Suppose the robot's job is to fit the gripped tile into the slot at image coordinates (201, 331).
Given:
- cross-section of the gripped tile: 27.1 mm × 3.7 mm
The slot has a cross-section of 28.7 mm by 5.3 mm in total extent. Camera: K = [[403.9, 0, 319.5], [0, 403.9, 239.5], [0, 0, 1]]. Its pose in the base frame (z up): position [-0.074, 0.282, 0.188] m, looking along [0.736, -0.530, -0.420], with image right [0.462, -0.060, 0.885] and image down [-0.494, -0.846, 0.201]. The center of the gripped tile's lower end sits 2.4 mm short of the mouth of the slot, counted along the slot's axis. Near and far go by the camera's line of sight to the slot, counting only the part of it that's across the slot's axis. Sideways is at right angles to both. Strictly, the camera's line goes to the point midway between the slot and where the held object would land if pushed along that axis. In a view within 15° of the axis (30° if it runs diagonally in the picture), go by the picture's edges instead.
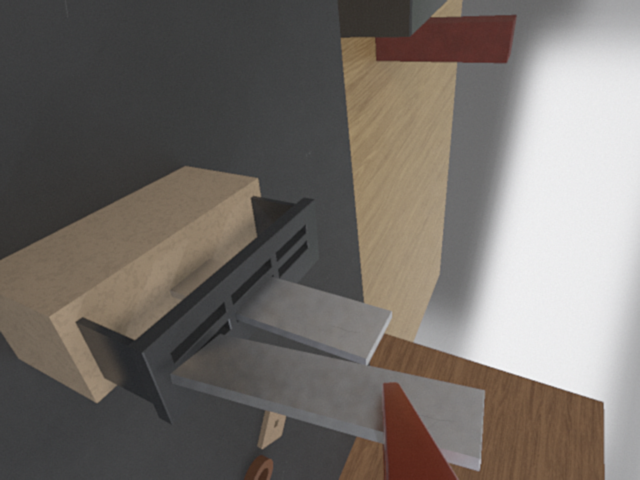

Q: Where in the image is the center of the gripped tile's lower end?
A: (197, 356)
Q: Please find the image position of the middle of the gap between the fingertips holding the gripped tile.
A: (389, 396)
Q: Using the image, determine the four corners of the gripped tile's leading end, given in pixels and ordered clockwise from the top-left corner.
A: (169, 373), (219, 334), (220, 342), (171, 383)
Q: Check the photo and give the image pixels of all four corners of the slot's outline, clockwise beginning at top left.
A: (170, 353), (224, 301), (227, 312), (174, 363)
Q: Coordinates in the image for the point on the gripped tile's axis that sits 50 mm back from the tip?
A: (324, 387)
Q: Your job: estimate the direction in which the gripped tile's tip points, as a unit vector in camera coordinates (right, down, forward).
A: [-0.92, -0.09, 0.38]
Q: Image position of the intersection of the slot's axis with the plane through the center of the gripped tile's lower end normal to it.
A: (206, 332)
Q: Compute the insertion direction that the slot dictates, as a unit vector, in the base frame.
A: [0.00, 0.00, -1.00]
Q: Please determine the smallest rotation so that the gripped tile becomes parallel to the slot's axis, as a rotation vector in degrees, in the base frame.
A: [4, -6, 0]
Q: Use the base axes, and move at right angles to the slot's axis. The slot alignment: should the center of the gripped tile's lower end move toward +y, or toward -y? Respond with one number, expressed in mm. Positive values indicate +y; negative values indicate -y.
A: 5.9
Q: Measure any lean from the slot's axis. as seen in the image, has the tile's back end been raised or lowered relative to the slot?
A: it's been raised.
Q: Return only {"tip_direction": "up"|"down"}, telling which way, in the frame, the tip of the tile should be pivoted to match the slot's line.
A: {"tip_direction": "up"}
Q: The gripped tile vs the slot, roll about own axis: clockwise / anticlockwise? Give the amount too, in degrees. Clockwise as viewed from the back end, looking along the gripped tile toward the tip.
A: Clockwise, 14°
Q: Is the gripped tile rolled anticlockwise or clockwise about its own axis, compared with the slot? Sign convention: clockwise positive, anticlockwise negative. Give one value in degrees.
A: 14
